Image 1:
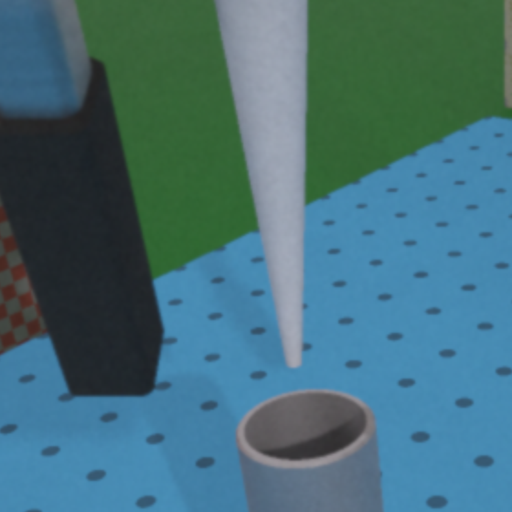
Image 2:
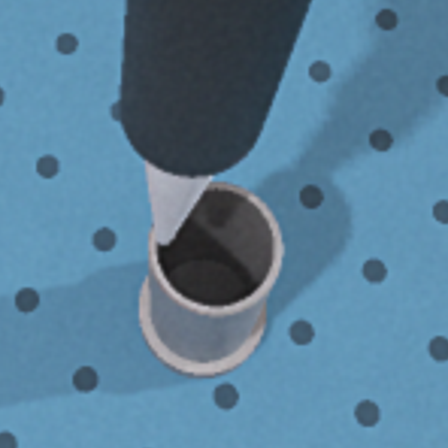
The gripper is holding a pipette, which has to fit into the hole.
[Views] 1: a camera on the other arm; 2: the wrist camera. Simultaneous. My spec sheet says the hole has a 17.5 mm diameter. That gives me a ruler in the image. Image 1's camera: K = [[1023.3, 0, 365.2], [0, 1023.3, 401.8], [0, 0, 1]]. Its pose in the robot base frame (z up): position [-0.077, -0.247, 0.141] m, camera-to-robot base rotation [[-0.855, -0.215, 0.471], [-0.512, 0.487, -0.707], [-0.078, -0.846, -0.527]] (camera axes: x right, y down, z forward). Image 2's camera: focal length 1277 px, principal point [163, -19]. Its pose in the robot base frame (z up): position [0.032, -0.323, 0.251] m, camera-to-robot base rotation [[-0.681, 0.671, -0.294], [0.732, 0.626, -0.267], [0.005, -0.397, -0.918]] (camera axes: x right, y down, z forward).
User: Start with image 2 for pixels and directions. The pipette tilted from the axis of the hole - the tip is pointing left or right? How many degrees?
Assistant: Left, 3°
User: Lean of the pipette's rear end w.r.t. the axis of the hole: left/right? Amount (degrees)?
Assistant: Right, 3°
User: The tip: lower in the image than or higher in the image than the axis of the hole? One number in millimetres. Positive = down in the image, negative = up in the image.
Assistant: -0.2
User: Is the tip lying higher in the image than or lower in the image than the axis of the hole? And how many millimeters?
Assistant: Higher, 0.2 mm
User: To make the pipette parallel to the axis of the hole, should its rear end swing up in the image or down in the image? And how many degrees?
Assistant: Down, 2°
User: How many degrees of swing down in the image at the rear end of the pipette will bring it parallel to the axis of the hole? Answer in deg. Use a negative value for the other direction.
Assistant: +2
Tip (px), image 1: [294, 363]
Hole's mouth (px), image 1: [305, 424]
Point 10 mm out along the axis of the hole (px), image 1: [297, 363]
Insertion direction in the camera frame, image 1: [0.08, 0.85, 0.53]
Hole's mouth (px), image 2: [215, 246]
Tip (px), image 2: [163, 236]
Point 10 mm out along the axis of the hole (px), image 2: [218, 231]
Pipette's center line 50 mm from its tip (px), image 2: [188, 122]
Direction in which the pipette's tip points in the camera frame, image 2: [-0.05, 0.43, 0.90]
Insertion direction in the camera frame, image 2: [0.00, 0.40, 0.92]
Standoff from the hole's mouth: 5.8 mm
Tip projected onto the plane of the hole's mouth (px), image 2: [163, 245]
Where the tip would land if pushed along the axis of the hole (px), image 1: [298, 397]
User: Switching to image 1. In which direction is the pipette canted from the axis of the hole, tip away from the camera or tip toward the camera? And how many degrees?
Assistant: Away, 3°
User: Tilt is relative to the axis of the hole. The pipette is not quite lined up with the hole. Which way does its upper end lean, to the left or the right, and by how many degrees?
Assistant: To the right, 2°
